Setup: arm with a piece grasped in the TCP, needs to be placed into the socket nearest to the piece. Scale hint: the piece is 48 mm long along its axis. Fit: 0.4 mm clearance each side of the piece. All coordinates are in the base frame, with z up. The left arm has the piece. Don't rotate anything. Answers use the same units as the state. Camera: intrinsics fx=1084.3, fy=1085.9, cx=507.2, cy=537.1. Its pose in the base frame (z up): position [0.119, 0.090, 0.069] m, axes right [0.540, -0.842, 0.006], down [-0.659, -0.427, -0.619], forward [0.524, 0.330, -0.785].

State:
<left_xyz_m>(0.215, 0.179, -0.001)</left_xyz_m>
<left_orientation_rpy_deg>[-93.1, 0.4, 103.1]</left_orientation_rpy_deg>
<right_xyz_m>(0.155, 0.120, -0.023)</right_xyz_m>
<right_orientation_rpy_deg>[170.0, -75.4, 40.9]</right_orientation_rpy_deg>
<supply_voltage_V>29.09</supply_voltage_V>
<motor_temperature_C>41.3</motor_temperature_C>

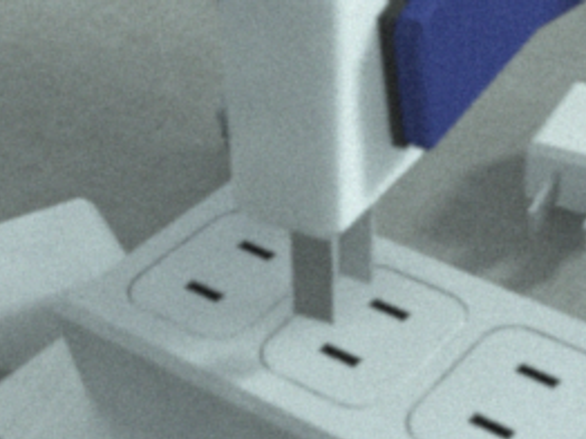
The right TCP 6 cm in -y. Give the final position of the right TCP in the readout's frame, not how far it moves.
(0.155, 0.060, -0.023)
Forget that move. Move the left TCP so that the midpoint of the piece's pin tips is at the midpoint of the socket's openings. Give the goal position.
(0.220, 0.179, -0.011)
